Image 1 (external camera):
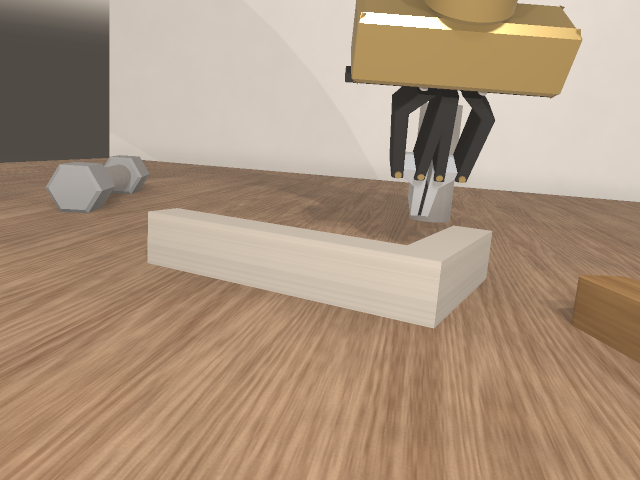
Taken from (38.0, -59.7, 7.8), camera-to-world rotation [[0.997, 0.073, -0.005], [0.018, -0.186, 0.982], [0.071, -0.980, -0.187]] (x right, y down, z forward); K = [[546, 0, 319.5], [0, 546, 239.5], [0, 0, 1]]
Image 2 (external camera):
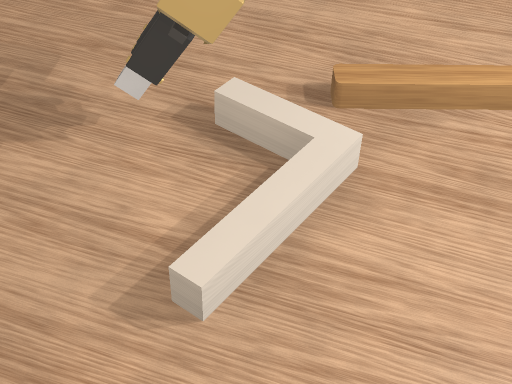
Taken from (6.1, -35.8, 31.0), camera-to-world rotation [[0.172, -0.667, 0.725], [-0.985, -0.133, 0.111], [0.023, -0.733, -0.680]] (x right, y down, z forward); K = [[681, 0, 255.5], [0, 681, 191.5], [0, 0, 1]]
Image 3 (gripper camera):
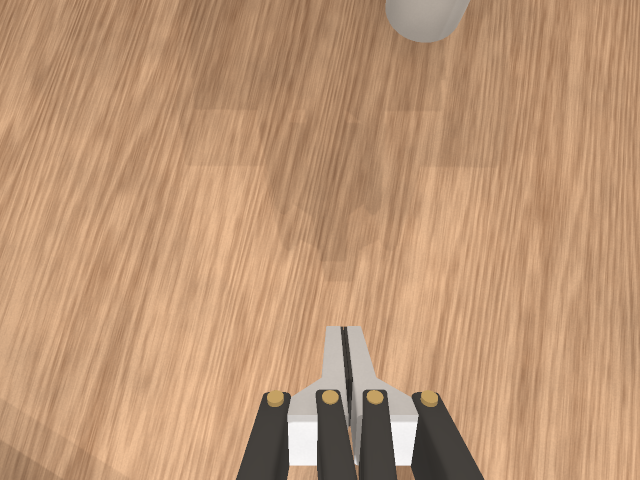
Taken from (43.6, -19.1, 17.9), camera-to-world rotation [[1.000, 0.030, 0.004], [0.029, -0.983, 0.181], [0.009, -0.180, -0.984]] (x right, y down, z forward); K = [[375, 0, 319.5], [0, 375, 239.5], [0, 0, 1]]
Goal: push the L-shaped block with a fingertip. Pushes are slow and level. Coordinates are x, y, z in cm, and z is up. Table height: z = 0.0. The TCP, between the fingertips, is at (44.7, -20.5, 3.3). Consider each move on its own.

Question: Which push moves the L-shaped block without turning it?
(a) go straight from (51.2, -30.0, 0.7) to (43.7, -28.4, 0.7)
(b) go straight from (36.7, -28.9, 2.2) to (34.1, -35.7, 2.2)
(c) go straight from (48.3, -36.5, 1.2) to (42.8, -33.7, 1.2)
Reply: (c)

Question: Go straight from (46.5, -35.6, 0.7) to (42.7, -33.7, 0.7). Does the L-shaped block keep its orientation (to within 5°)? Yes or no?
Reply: Yes

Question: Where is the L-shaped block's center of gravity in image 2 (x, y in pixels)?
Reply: (273, 177)

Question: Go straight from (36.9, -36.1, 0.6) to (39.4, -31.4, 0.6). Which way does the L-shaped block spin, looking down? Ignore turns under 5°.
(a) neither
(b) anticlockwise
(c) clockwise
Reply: a
